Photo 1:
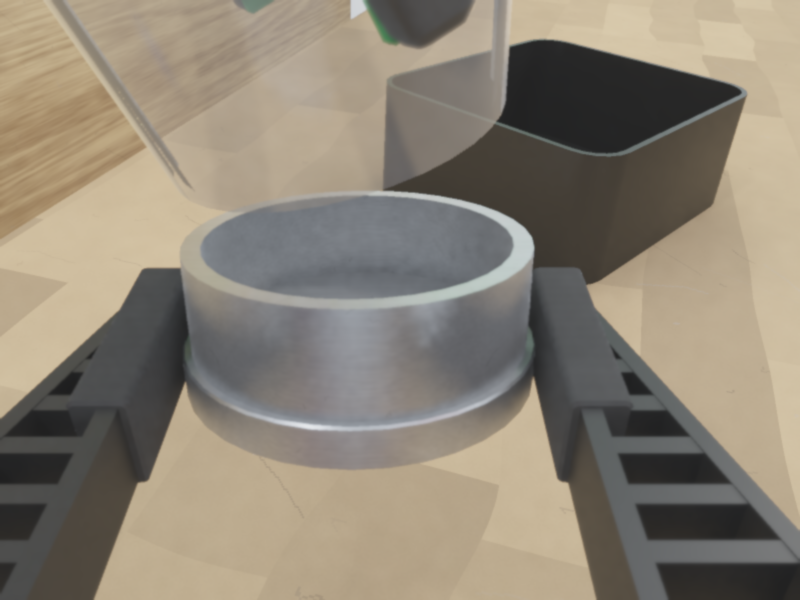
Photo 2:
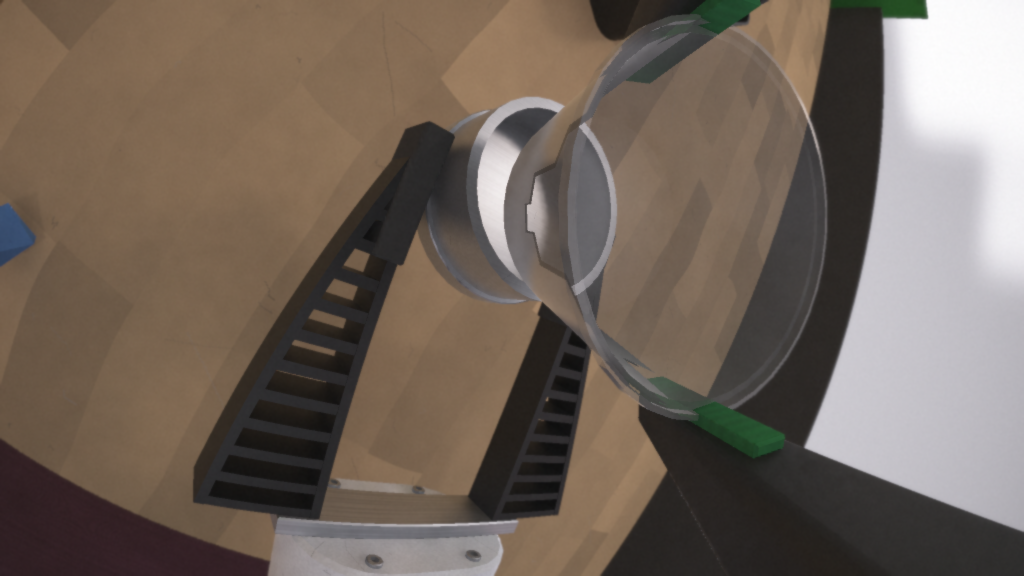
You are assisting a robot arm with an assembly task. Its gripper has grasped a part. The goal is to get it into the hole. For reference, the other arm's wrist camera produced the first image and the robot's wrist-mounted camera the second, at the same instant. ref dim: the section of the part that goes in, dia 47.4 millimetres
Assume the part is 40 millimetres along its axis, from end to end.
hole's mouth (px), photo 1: (358, 237)
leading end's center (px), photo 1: (337, 126)
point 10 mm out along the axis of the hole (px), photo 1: (357, 176)
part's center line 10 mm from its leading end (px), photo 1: (317, 56)
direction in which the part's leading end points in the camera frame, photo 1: [0.21, 0.80, 0.56]
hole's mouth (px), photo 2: (553, 197)
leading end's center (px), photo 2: (599, 215)
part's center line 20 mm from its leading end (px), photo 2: (659, 216)
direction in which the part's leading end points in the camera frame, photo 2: [-0.41, -0.15, 0.90]
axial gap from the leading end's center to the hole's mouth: 19 mm
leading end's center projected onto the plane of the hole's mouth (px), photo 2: (541, 221)
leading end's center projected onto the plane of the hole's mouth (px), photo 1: (341, 254)
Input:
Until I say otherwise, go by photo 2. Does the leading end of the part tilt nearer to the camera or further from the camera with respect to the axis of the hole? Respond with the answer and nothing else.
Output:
further
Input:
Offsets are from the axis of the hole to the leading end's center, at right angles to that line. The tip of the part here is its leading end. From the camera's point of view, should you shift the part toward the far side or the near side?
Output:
The far side
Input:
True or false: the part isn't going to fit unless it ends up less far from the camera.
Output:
False
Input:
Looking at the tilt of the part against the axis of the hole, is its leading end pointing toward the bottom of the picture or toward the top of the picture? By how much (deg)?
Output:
3 degrees up
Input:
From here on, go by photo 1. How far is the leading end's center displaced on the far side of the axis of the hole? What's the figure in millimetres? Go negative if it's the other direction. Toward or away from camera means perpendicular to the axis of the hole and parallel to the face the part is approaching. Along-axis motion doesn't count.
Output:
-8
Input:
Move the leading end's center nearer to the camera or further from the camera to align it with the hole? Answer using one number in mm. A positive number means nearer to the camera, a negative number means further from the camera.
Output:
-8
